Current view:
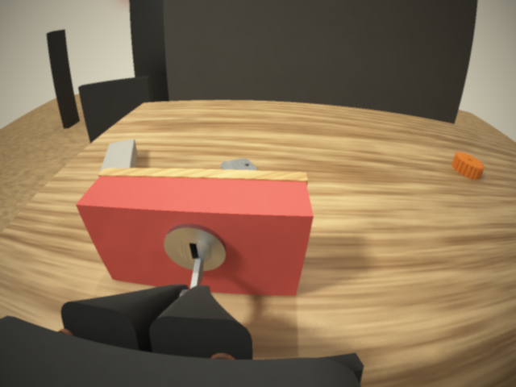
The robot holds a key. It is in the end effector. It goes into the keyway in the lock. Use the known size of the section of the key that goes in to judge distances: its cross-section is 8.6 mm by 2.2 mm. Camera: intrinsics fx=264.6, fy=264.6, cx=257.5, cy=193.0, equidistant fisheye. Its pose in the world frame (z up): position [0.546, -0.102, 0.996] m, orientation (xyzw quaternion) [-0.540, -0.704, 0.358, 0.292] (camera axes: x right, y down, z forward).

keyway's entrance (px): (194, 251)
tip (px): (200, 259)
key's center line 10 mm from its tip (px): (197, 280)
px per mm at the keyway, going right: 2.5
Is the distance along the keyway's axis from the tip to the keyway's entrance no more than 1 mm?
yes
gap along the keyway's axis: 0.3 mm
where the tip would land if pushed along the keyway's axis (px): (200, 259)
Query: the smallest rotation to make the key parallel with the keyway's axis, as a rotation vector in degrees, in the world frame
[1, -3, -2]
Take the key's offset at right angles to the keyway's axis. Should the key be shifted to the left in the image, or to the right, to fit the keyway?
It should be shifted to the left.
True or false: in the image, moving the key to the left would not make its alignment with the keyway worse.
True
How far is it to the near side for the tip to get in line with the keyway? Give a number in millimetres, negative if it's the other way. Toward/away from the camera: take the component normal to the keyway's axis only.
4.0
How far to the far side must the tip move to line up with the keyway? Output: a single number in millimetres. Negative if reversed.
-4.0
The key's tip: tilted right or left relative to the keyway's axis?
left
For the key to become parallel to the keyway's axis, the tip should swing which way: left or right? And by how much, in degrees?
right, 3°
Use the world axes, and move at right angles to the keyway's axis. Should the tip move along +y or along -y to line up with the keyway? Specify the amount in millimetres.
-y, 2.1 mm
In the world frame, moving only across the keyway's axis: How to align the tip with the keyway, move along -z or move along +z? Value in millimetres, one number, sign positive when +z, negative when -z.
4.8
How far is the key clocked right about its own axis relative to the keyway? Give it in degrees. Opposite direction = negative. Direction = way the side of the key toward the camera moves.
-2
